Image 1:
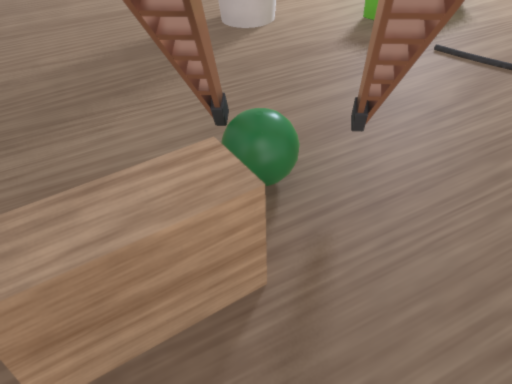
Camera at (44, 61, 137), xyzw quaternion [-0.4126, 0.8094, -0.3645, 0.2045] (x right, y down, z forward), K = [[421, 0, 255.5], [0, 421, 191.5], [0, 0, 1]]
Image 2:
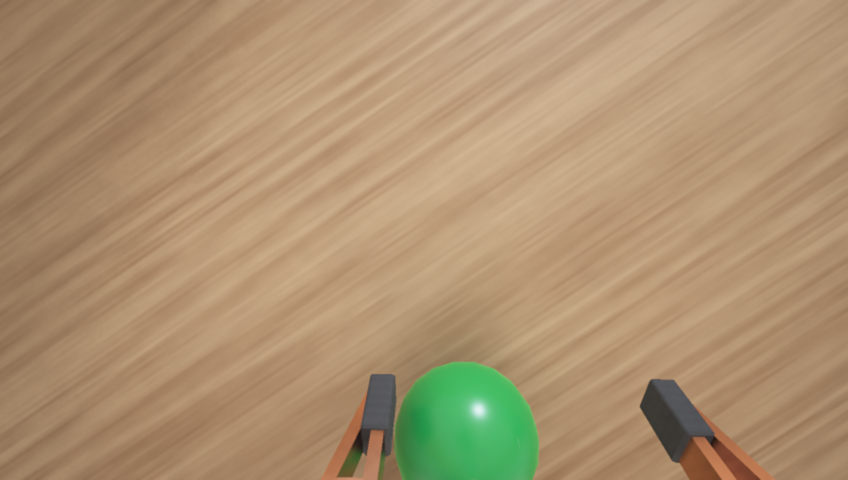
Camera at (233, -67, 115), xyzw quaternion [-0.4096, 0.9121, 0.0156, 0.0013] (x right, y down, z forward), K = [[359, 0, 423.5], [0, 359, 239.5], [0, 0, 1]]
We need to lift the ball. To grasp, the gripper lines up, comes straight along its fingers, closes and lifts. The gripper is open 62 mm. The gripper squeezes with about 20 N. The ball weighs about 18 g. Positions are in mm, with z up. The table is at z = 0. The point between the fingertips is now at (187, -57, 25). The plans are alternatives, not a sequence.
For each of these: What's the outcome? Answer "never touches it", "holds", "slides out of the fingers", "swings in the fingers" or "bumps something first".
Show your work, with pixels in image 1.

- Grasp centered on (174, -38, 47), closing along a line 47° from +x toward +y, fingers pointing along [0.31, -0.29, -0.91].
Open fingertips: (205, 100) and (347, 105)
Their height above the table: 47 mm
Way in: clear.
Between the pads: nothing. They close 9 mm short of it.
Answer: never touches it

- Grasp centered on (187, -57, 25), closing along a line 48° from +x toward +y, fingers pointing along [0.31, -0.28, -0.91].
Open fingertips: (228, 118) and (350, 122)
Their height above the table: 25 mm
Way in: clear.
The fingers overlap it by 15 mm from their tips.
They meet a corner or a slope.
That's too steep for friction to hold.
Answer: slides out of the fingers
